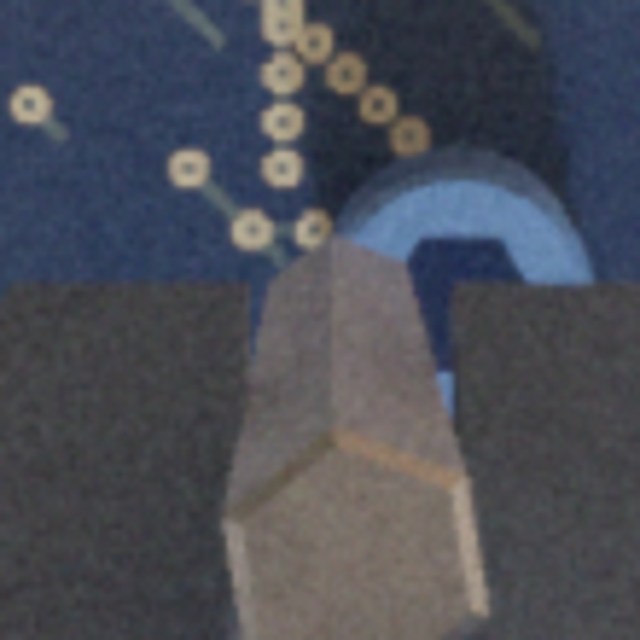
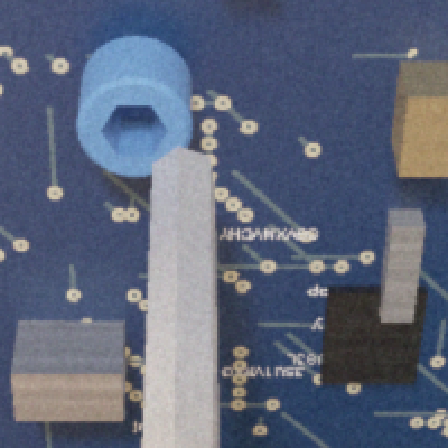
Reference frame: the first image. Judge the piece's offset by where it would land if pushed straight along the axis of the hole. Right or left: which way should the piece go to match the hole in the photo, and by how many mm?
Right, 3.8 mm

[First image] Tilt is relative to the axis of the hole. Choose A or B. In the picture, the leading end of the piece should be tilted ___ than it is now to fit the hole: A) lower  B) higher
B

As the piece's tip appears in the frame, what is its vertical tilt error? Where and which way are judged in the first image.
Tip tilted down

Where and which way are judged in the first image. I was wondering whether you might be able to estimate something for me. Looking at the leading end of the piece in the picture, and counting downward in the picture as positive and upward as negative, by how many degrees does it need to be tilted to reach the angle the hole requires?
-4°

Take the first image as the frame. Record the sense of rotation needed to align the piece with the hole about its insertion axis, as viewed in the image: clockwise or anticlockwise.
anticlockwise
